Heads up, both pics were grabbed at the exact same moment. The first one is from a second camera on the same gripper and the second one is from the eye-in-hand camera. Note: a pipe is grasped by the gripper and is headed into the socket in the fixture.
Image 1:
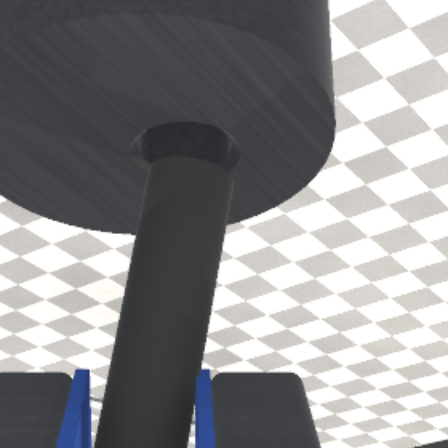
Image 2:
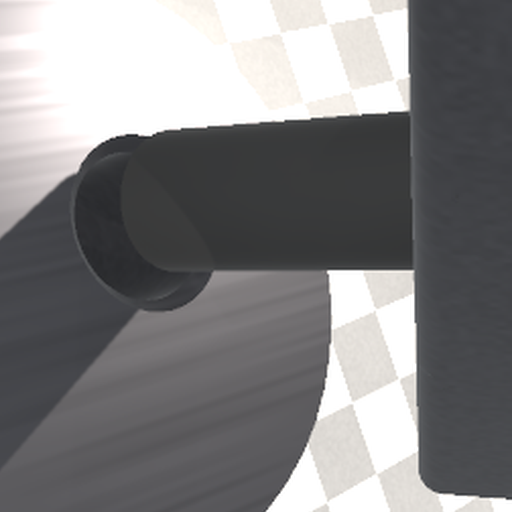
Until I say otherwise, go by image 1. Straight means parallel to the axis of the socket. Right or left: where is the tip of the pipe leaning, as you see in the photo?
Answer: right

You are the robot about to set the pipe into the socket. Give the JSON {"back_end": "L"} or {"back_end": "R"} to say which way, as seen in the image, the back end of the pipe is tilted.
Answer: {"back_end": "L"}

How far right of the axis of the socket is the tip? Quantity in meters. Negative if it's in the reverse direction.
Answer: +0.0009

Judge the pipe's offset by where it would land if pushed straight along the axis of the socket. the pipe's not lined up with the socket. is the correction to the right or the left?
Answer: to the left

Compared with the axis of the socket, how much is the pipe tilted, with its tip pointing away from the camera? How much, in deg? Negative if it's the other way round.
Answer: -8
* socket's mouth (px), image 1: (184, 154)
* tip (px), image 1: (191, 176)
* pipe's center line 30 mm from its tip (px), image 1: (149, 401)
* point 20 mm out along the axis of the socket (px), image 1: (184, 292)
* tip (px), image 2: (175, 200)
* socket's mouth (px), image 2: (147, 222)
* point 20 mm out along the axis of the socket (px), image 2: (324, 157)
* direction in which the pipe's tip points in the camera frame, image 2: [-0.83, 0.04, 0.56]
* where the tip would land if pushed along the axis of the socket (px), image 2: (146, 211)
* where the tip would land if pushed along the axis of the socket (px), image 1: (191, 152)

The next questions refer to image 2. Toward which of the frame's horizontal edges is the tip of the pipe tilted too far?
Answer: Toward the top edge

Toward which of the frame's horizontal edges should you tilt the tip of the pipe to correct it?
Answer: Toward the bottom edge
